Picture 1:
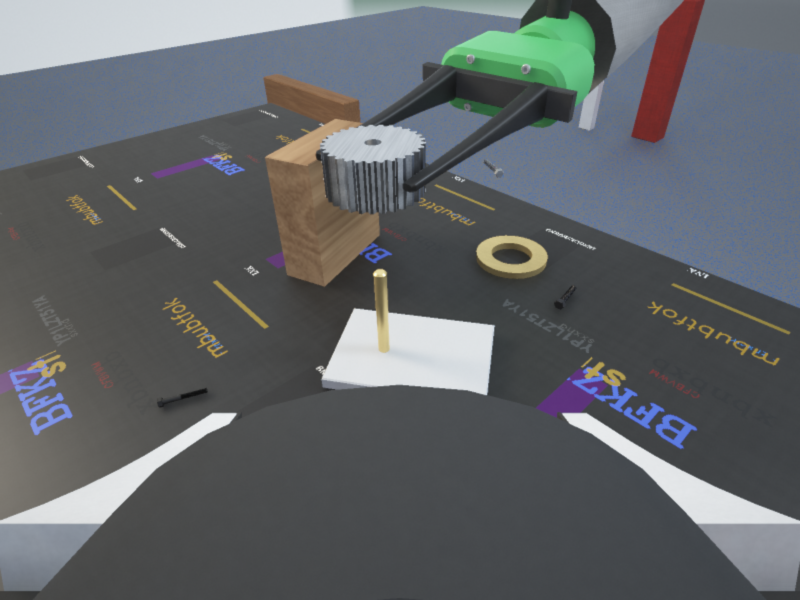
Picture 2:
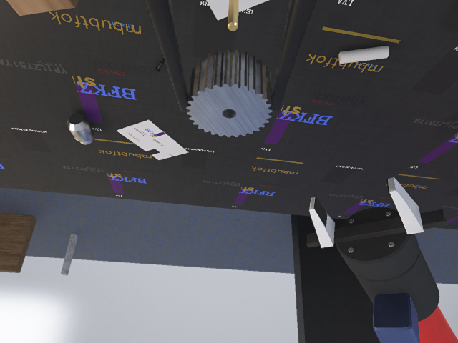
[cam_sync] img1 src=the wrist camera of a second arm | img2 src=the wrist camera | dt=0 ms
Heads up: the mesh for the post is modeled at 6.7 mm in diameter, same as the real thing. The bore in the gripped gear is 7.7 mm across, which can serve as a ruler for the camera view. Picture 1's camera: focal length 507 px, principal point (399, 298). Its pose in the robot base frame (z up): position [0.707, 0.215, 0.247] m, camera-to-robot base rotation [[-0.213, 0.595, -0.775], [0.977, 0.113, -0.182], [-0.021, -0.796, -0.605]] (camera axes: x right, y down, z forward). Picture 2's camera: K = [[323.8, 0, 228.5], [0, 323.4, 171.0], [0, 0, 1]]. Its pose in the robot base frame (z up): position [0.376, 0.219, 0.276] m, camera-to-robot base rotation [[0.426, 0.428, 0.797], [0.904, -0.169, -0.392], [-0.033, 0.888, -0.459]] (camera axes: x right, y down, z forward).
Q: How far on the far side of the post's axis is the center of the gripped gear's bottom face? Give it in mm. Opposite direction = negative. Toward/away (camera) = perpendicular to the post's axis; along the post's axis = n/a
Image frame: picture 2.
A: 0

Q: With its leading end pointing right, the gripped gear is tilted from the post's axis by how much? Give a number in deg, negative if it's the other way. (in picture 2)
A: 0
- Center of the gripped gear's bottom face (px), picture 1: (375, 191)
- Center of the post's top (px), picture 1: (379, 271)
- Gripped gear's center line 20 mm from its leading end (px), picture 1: (373, 148)
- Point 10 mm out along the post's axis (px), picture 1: (379, 255)
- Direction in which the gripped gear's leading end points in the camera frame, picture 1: [0.02, 0.80, 0.60]
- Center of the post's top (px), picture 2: (232, 27)
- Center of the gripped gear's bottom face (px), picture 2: (230, 81)
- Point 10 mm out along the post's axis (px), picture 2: (232, 38)
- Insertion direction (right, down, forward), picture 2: [0.03, -0.89, 0.46]
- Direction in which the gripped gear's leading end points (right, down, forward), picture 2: [0.03, -0.89, 0.46]
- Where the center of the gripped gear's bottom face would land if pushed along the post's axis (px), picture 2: (232, 27)
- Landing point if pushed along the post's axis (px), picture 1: (379, 271)

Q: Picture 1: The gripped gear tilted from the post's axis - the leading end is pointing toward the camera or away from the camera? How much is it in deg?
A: 0°
